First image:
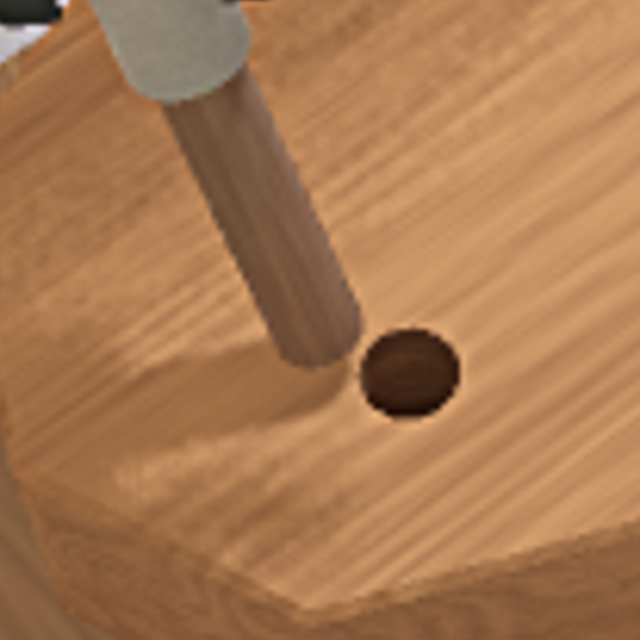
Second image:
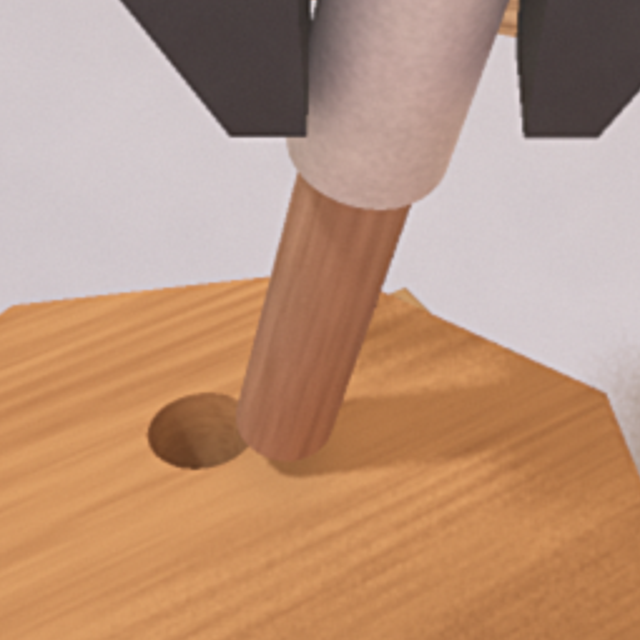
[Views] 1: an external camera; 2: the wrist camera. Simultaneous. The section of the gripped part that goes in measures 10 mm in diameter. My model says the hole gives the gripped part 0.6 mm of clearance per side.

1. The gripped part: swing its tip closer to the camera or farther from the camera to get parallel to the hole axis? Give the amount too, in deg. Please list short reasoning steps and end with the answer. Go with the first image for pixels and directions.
Tip at (324, 340)
50 mm back along its center line: (177, 29)
If it were straight, that would be at (276, 118)
The difference has a component of 119.6 px farther from the camera
At about 8.7 px/mm, that's 119.6 / 8.7 = 13.7 mm
Its top leans asin(13.7 / 50) = 16° that way, so its tip points closer to the camera
Final answer: farther, 16°
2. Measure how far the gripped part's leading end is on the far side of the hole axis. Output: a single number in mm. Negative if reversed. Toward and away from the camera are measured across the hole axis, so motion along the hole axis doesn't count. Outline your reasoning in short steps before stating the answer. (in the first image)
The first image: tip at (324, 340), hole at (409, 373)
The second image: tip at (283, 423), hole at (201, 429)
Let g be the gap along the axis, d the offset away from the first image's camera, and s the offset to the right in the first image
s ≈ -8.4 mm
In the first image it looks 5.2 mm out along the axis: 0.44 g + 0.9 d + 0.02 s = 5.2
In the second image it looks -0.4 mm out along the axis: 0.71 g - 0.71 d + 0.04 s = -0.4
Solving: g = 3.9 mm, d = 4.0 mm
Final answer: 4.0
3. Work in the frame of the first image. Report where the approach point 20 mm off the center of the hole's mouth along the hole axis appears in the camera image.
(395, 291)
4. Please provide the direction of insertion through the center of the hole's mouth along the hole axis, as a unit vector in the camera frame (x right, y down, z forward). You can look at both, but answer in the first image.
[0.04, 0.46, 0.89]
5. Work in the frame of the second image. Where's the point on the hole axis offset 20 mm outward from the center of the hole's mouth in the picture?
(190, 285)
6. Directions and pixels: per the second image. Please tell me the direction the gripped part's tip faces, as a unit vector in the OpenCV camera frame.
[-0.28, 0.64, 0.71]
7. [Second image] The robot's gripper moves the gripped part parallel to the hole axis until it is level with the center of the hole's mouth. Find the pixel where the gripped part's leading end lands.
(284, 451)
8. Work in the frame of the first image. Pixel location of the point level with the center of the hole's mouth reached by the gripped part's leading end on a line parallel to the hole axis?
(327, 356)
